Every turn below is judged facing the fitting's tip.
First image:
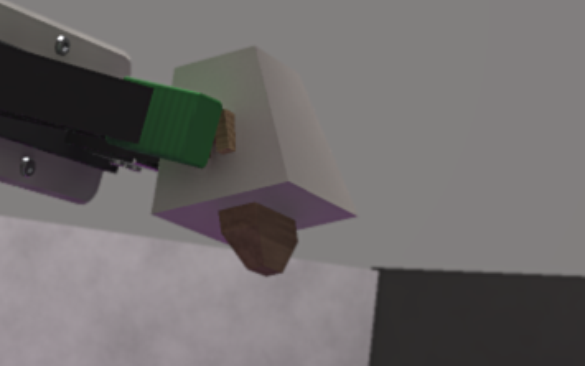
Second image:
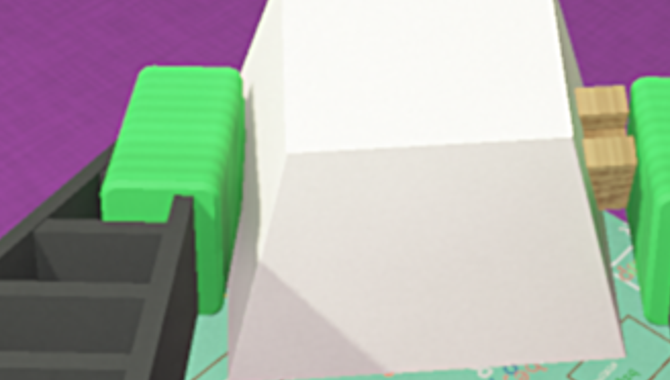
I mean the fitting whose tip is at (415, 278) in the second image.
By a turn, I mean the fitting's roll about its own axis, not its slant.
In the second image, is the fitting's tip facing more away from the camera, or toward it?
away
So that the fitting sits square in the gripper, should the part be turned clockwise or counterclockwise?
counterclockwise
